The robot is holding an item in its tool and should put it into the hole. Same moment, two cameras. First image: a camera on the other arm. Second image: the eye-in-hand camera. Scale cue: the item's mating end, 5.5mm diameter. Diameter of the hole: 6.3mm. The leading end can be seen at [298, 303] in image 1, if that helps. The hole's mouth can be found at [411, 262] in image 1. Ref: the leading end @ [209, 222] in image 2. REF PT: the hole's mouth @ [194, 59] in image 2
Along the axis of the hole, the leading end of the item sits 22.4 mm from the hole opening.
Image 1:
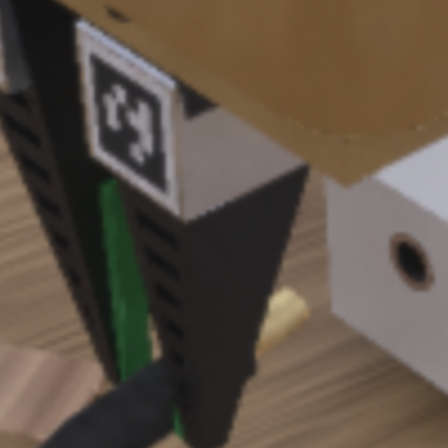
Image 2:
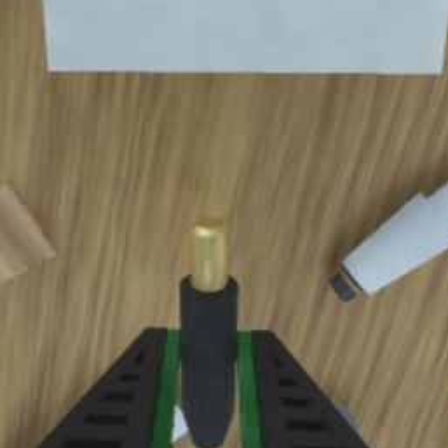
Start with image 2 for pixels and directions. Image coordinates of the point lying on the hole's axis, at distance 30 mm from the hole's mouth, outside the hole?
[193, 251]
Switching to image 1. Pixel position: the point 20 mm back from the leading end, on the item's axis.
[181, 384]
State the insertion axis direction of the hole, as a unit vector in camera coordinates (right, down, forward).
[0.75, -0.43, 0.51]
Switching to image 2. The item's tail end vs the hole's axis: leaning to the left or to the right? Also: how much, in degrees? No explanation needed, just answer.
0 degrees
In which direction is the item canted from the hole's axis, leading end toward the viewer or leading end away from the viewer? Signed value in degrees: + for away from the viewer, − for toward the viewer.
-6
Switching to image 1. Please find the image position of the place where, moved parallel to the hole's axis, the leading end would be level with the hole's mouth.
[422, 232]
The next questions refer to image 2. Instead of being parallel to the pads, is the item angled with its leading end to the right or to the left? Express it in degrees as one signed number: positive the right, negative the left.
-1
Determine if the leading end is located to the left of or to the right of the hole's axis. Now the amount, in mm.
2 mm right
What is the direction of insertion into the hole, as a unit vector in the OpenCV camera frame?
[0.00, -0.94, -0.35]
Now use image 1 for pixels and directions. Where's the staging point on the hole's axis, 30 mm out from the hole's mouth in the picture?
[245, 357]
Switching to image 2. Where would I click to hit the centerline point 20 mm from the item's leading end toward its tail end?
[208, 333]
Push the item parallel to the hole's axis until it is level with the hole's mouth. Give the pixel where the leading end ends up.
[210, 66]
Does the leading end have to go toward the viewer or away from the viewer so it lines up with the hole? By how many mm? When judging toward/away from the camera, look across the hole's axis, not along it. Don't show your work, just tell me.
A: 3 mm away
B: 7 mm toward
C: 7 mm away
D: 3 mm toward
C
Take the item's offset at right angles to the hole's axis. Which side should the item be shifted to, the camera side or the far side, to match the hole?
The far side, 7 mm.
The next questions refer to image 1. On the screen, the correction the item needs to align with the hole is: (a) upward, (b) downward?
(b) downward
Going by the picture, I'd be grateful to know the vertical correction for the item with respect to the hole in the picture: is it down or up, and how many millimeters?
Down, 3 mm
